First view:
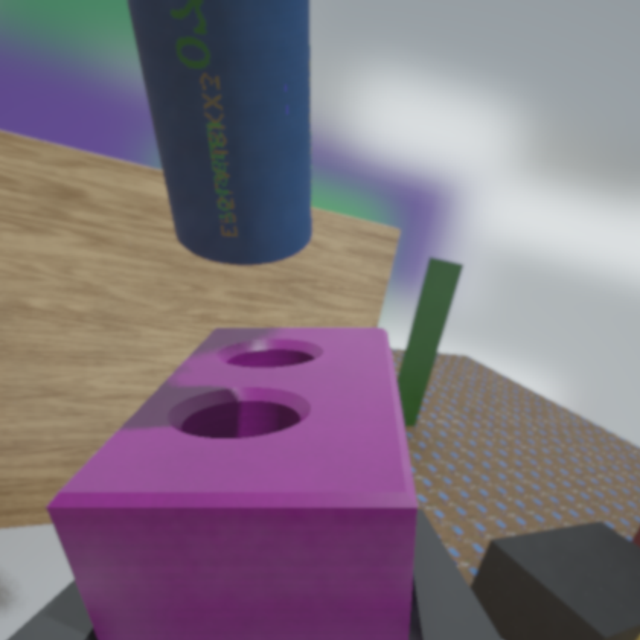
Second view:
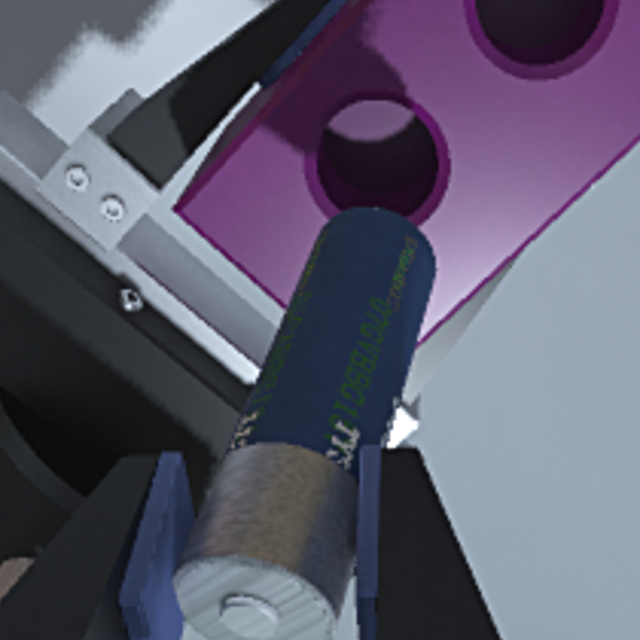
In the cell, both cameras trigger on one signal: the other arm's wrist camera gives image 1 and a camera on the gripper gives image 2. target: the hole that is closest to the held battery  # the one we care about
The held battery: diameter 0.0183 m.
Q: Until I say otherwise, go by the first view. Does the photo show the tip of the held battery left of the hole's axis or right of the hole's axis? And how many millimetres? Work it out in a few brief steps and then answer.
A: Tip at [245, 233], hole at [240, 410]
Gap along the axis ≈ 26.9 mm
Pushed straight in, it lands at [265, 420]
Its miss has a component of 23.6 px right
Scale that way ≈ 5.99 px/mm
Offset = 23.6 / 5.99 = 3.9 mm
So: right, 3.9 mm

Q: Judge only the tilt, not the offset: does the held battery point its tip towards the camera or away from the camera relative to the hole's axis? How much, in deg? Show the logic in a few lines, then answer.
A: If it were straight, the held battery would be seen about 86° from end-on
It's seen about 65° from end-on
Its tail end leans 86 - 65 = 21° towards the camera, so its tip points away from the camera
So: away, 21°

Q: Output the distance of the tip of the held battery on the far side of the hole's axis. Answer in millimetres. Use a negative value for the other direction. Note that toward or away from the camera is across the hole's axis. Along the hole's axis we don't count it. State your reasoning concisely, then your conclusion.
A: The first view: tip at [245, 233], hole at [240, 410]
The second view: tip at [376, 259], hole at [377, 166]
Let g be the gap along the axis, d the offset away from the first view's camera, and s the offset to the right in the first view
s ≈ 3.9 mm
In the first view it looks 23.2 mm out along the axis: 0.94 g + 0.34 d - 0.01 s = 23.2
In the second view it looks 13.1 mm out along the axis: 0.24 g - 0.86 d + 0.45 s = 13.1
Solving: g = 26.8 mm, d = -5.7 mm
So: -5.7

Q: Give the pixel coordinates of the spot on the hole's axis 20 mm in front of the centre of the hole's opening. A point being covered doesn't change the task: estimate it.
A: [223, 283]

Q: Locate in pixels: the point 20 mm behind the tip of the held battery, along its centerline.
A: [224, 34]

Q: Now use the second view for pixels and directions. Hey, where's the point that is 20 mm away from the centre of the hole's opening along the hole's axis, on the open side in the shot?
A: [374, 199]

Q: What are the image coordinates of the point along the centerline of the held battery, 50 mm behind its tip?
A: [288, 509]

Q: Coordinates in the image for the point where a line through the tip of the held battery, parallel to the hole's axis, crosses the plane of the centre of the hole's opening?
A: [379, 208]
